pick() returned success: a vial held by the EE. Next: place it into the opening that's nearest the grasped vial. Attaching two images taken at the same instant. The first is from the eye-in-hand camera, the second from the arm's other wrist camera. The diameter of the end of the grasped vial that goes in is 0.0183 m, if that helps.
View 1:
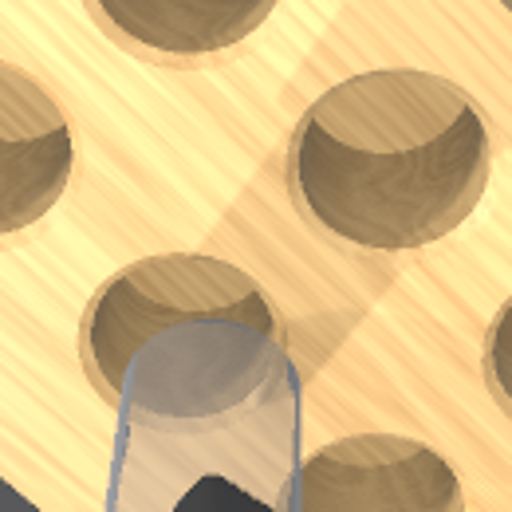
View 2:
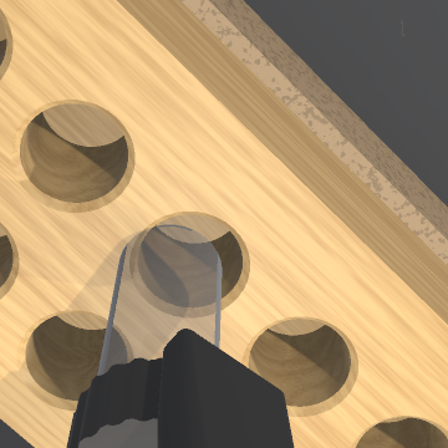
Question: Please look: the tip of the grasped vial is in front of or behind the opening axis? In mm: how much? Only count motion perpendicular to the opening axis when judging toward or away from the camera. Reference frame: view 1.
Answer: Behind, 2 mm

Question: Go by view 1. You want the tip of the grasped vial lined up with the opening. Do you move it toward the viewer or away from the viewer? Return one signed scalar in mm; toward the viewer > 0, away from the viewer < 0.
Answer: 2
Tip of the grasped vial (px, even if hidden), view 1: (212, 391)
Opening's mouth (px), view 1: (182, 346)
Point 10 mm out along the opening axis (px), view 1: (177, 395)
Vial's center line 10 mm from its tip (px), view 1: (208, 444)
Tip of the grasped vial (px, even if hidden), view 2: (170, 268)
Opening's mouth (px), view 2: (189, 265)
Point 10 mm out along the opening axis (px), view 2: (187, 295)
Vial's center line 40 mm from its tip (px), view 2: (154, 413)
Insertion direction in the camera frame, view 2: [0.00, -0.30, 0.95]
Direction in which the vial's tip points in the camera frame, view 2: [0.00, -0.30, 0.95]
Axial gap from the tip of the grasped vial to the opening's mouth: 5 mm
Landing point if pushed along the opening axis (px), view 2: (172, 253)
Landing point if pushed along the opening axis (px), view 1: (214, 366)

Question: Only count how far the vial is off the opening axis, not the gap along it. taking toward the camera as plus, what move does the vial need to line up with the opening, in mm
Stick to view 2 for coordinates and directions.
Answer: -2 mm

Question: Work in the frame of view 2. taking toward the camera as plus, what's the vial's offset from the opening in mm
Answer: +2 mm
